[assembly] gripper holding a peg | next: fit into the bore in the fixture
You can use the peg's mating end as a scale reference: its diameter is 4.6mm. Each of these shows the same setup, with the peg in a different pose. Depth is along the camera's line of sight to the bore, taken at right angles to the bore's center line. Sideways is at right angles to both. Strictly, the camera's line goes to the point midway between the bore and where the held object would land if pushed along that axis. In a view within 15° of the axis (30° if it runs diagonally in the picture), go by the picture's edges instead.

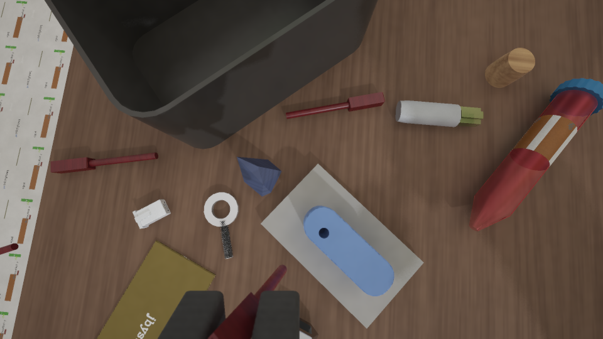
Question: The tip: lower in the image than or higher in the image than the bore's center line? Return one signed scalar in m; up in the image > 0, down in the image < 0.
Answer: -0.0150
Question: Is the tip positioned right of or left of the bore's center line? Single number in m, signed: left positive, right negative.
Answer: 0.0218
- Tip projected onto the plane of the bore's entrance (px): (284, 261)

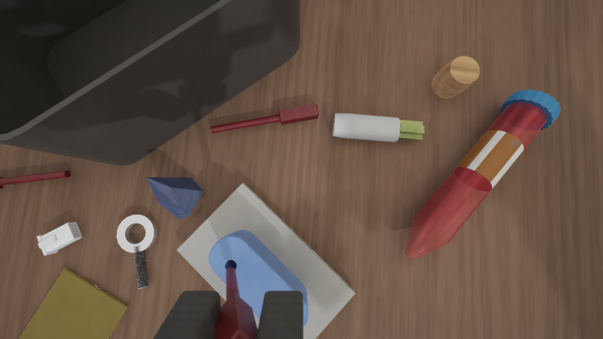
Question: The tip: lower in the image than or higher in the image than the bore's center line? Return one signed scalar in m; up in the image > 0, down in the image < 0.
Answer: -0.0016
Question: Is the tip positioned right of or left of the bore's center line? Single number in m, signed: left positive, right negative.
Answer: -0.0014
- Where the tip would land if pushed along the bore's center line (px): (233, 269)

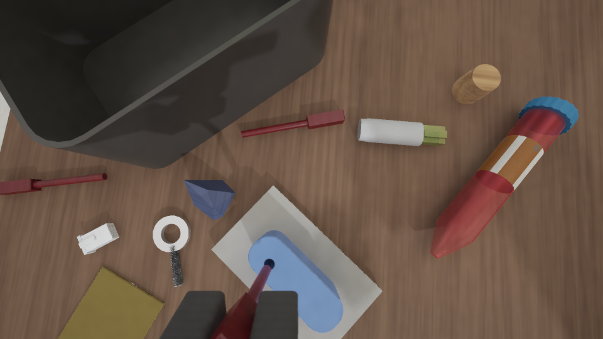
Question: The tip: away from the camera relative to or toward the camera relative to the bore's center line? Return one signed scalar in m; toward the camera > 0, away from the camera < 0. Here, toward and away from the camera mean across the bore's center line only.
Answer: 0.0000
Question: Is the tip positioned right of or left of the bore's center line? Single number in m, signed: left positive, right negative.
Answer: 0.0001
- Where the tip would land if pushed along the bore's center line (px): (269, 264)

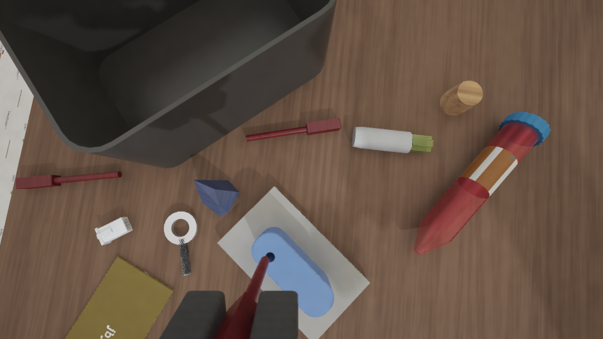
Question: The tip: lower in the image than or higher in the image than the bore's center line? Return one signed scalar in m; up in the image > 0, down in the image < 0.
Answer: 0.0049
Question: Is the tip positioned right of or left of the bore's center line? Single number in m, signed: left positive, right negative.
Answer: -0.0005
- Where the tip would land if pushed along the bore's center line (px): (271, 248)

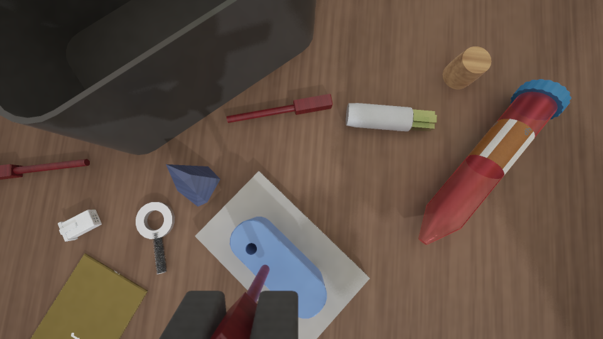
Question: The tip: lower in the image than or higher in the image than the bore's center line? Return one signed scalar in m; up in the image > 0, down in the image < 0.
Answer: -0.0087
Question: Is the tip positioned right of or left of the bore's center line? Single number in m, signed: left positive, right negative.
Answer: -0.0079
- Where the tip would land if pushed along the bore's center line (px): (266, 266)

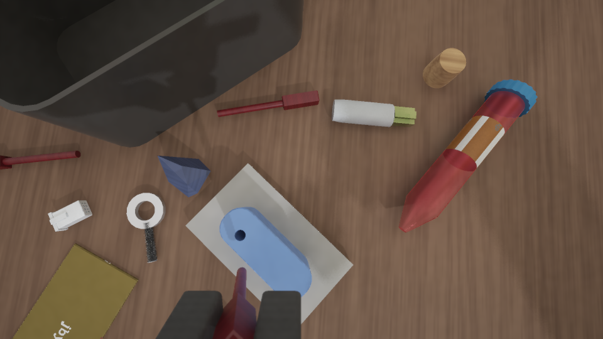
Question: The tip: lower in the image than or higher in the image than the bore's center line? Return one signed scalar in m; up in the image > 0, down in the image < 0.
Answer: -0.0156
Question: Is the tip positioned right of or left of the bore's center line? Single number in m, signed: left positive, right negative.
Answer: -0.0037
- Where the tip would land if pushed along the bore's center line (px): (246, 265)

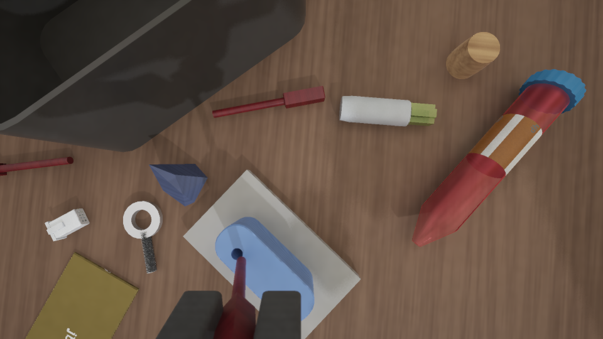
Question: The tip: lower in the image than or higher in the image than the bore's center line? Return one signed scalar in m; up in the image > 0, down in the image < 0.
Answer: -0.0024
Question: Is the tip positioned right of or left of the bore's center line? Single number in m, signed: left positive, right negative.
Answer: -0.0031
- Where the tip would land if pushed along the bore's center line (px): (243, 258)

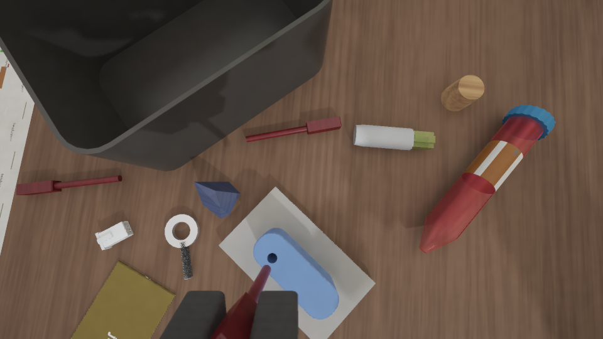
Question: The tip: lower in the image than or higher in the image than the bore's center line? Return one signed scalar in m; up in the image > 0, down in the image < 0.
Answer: 0.0000
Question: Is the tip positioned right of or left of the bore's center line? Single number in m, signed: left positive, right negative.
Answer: 0.0000
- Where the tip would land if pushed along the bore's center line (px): (272, 258)
